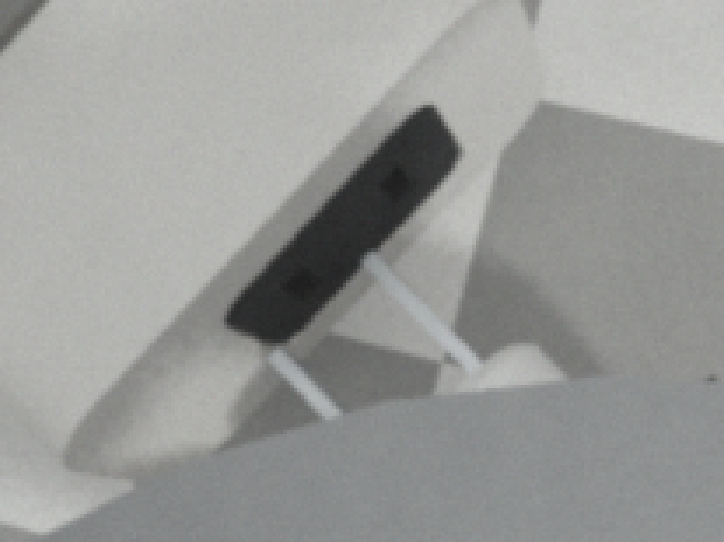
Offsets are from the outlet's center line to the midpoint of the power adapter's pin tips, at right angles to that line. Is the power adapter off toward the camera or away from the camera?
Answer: away from the camera
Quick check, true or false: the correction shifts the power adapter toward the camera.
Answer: True
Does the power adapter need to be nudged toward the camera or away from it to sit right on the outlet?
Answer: Toward it
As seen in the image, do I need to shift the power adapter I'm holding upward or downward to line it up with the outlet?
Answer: upward
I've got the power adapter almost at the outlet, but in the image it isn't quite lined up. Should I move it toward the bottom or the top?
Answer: top
